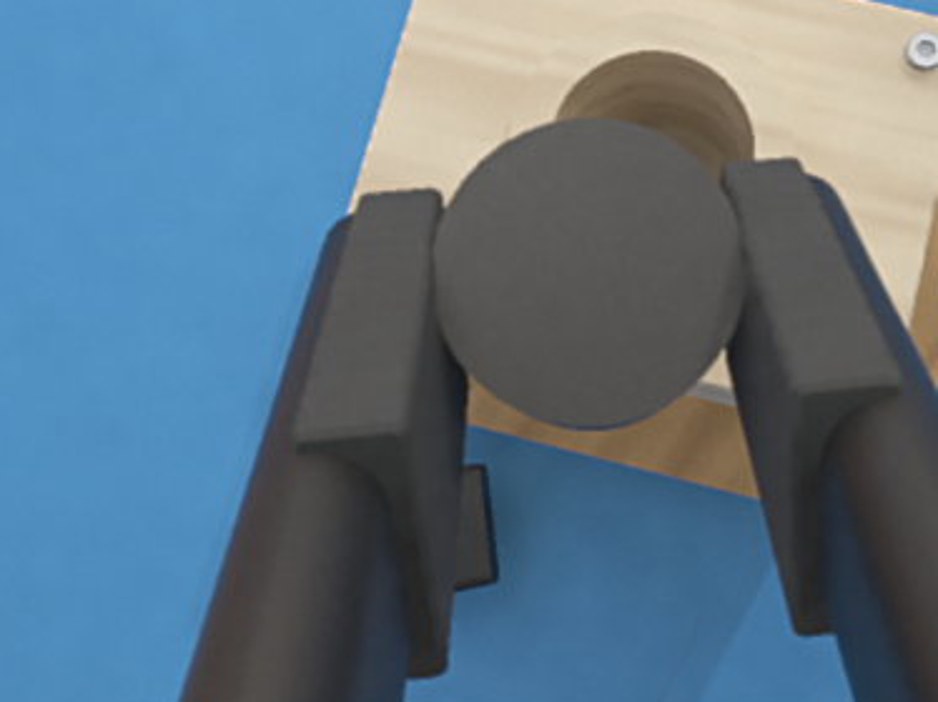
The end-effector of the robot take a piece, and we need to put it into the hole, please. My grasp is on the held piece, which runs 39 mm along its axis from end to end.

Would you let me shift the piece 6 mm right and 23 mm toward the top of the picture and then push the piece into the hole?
No. Swing the piece's rear end 3° left and 3° toward the bottom of the picture, pivoting on its lower end. Then make that move, and guide it straight in.
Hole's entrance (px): [651, 148]
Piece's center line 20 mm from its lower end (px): [592, 301]
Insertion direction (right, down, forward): [0.02, 0.21, 0.98]
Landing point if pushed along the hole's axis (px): [598, 334]
